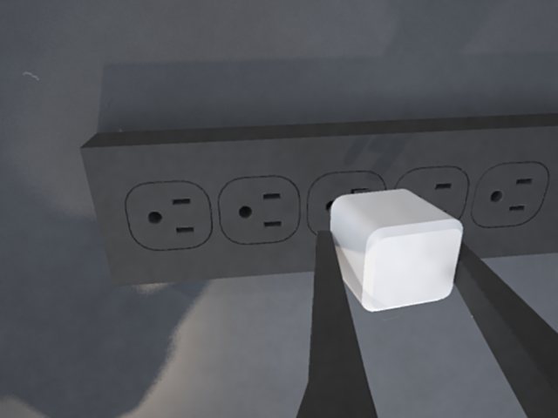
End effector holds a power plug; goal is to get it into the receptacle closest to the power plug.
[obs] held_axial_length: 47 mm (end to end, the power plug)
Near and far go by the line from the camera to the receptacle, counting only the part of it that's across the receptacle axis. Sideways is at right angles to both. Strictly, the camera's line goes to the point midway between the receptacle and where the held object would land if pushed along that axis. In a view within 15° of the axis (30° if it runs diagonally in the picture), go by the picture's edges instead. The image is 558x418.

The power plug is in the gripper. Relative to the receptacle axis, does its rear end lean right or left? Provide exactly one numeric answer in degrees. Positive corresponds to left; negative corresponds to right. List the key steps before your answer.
Tip at (348, 208)
30 mm back along its center line: (386, 242)
If it were straight, that would be at (373, 249)
The difference has a component of 14.7 px right
At about 3.2 px/mm, that's 14.7 / 3.2 = 4.6 mm
Its rear end leans asin(4.6 / 30) = 9° that way, so its tip points left
Answer: -9
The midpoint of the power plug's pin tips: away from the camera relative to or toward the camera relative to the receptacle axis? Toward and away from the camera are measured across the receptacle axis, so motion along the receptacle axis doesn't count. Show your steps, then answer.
Tip at (348, 208), receptacle at (346, 206)
Gap along the axis ≈ 11.1 mm
Pushed straight in, it lands at (341, 196)
Its miss has a component of 10.9 px toward the camera
Scale that way ≈ 2.12 px/mm
Offset = 10.9 / 2.12 = 5.1 mm
Answer: Toward
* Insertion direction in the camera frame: [-0.11, -0.44, 0.89]
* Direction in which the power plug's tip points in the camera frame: [-0.24, -0.36, 0.90]
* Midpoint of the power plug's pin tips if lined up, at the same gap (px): (353, 218)
